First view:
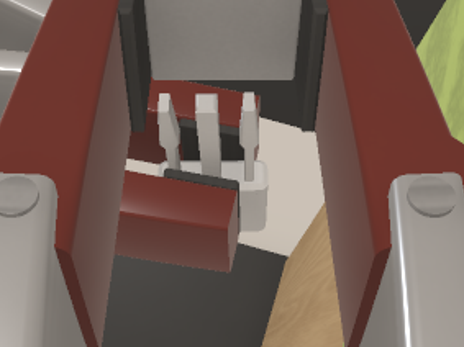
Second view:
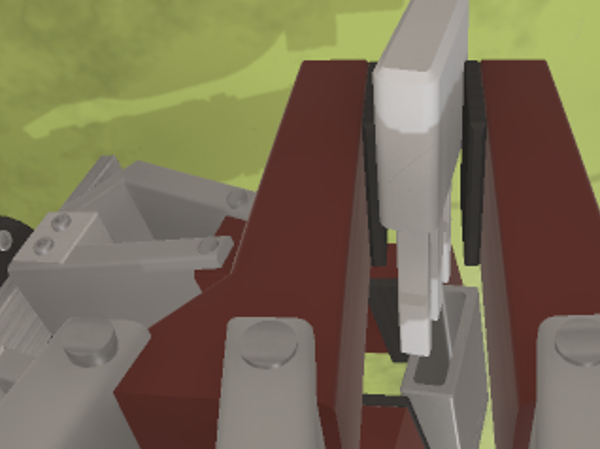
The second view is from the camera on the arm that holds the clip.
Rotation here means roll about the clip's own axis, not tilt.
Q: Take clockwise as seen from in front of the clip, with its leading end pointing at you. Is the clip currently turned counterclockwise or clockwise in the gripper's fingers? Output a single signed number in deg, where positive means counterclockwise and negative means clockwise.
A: +12

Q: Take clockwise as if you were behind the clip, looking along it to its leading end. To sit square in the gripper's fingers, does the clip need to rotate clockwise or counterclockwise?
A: counterclockwise

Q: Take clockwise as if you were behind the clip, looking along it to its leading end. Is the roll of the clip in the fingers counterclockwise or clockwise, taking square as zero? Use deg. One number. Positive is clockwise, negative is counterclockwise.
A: +12

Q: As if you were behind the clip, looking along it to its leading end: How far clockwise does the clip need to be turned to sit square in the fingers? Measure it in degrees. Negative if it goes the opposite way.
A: -12

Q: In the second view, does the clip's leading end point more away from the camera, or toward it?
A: away
